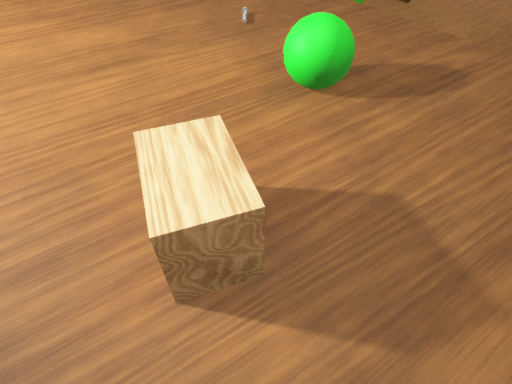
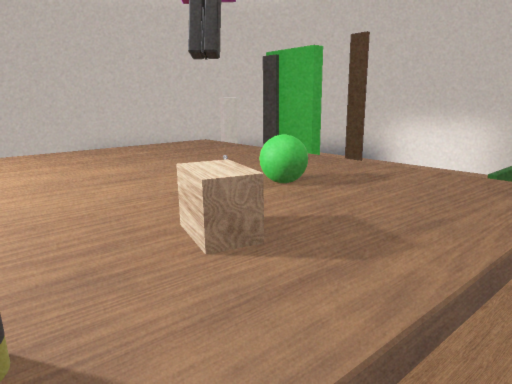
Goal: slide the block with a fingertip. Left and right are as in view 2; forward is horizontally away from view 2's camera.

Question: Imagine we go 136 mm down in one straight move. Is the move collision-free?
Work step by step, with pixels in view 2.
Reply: Path of the gripper's tip: (204, 55) to (211, 221)
Height above the table: 149 mm to 13 mm
After 88 mm, a finger hits the block at (211, 167).
Answer: No
